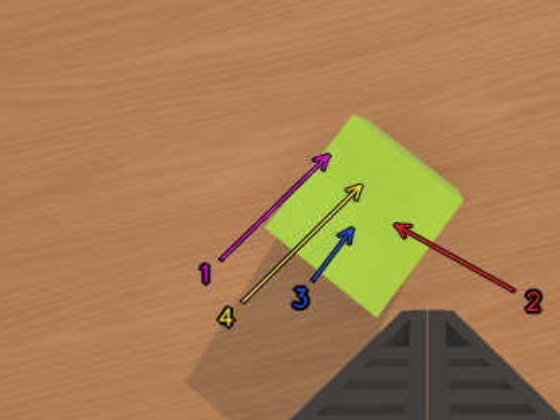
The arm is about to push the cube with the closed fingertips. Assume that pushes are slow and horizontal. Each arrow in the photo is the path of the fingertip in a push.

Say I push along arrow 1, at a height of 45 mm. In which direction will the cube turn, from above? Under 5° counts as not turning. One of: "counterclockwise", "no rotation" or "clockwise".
clockwise
